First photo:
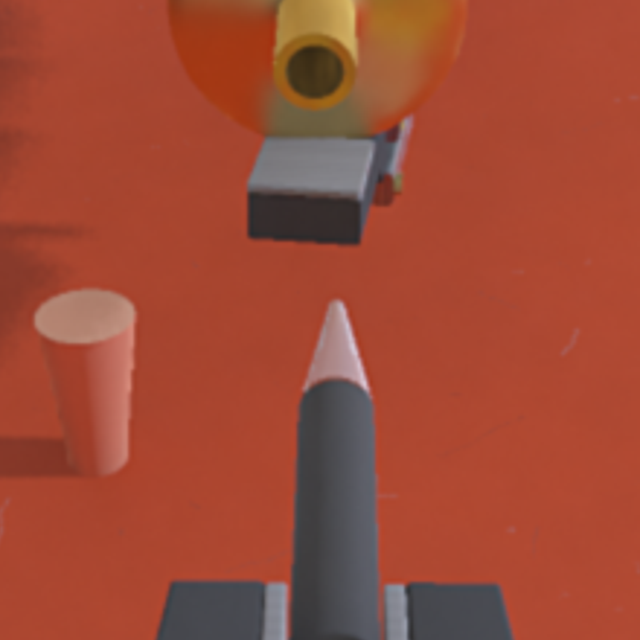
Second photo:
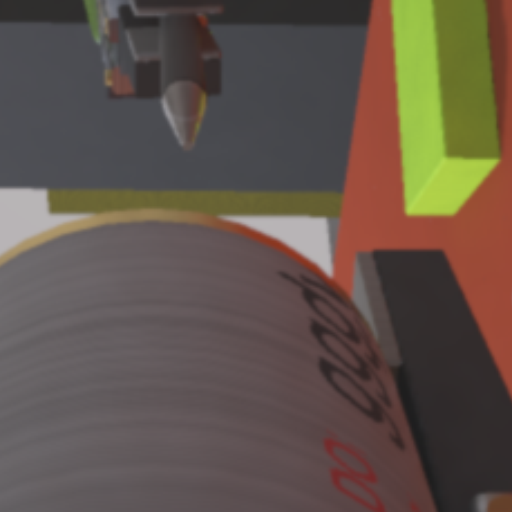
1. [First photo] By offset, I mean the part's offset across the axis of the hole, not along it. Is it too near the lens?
No
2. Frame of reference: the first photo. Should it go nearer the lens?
Yes
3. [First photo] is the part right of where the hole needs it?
yes
